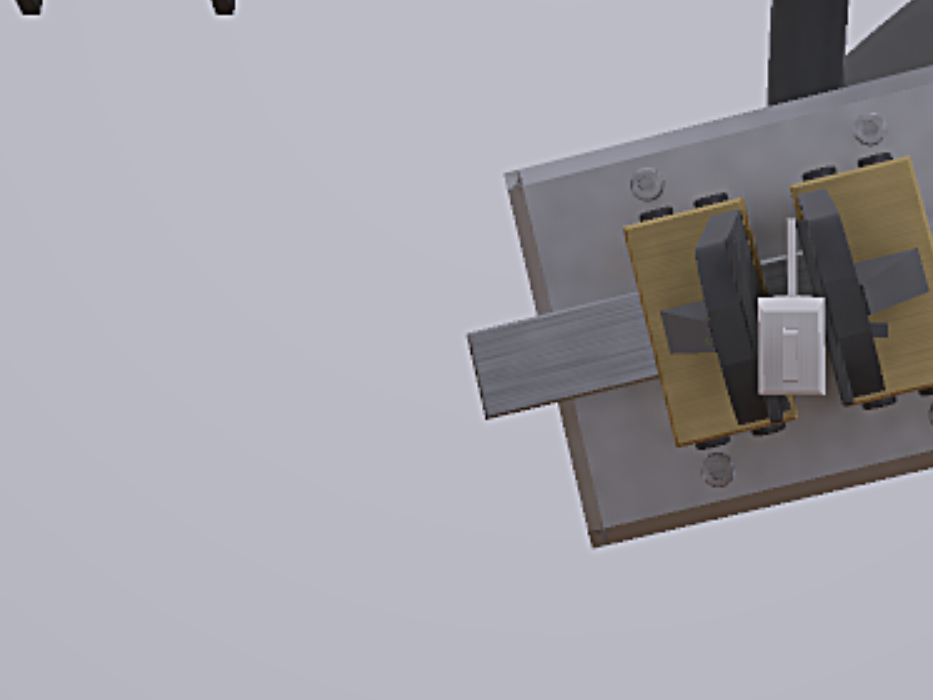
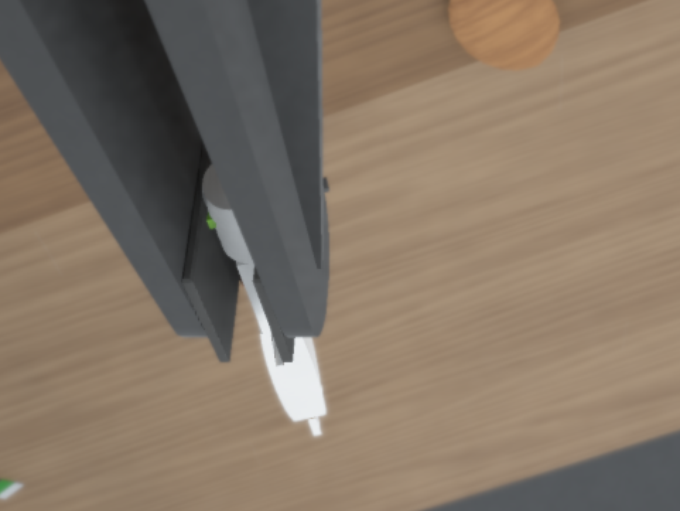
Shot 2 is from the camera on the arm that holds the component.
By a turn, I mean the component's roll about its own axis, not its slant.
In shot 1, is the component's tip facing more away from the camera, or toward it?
Toward
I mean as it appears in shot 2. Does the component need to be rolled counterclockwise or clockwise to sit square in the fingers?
Clockwise
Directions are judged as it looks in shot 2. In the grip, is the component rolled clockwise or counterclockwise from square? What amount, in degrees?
Counterclockwise, 13.6°
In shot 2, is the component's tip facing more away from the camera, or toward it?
Away
